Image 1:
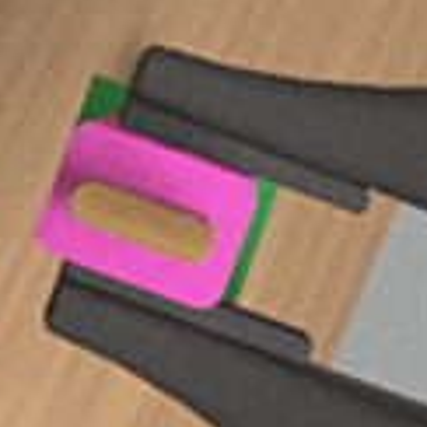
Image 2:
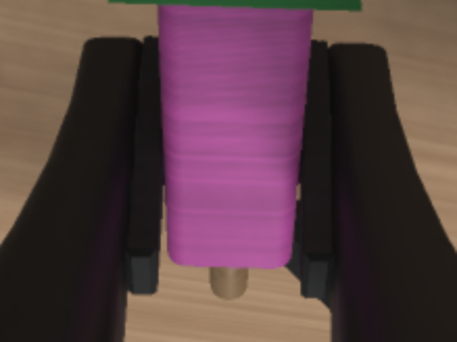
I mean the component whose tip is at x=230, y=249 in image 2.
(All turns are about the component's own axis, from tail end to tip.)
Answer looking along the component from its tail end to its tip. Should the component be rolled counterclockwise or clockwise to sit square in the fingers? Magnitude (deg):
1 deg counterclockwise
